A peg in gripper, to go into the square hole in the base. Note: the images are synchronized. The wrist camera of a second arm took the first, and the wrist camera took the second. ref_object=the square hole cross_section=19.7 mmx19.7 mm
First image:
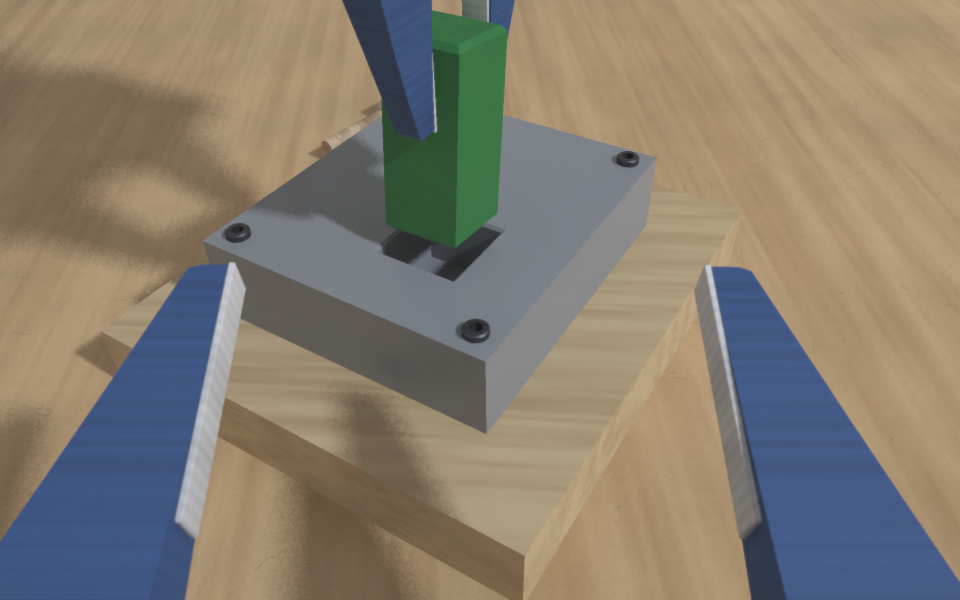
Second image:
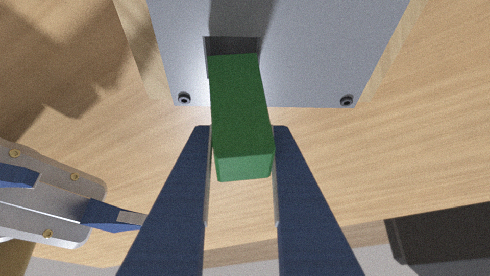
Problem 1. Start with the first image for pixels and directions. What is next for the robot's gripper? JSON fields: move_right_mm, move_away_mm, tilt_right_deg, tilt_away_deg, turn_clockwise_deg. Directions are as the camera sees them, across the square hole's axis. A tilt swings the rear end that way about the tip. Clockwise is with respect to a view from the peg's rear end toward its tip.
{"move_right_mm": -0.8, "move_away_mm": 0.6, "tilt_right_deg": -3, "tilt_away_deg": -5, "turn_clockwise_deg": 1}
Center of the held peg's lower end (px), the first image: (442, 223)
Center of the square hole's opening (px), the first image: (439, 239)
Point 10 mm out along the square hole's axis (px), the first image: (437, 201)
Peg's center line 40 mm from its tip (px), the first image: (444, 36)
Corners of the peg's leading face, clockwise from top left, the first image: (394, 227), (432, 200), (489, 218), (453, 248)
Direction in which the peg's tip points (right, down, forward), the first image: [-0.04, 0.81, 0.58]
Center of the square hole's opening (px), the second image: (232, 59)
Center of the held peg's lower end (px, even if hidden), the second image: (232, 70)
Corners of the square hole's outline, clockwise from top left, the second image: (204, 37), (260, 38), (256, 78), (208, 77)
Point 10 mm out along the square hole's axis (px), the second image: (231, 78)
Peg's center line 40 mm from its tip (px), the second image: (244, 164)
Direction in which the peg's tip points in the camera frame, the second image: [-0.11, -0.83, 0.55]
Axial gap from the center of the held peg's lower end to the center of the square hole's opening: 4.8 mm
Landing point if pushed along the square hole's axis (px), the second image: (232, 61)
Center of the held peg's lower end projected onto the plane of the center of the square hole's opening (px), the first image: (443, 241)

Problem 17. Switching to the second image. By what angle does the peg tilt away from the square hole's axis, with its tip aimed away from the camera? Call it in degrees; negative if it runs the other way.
1
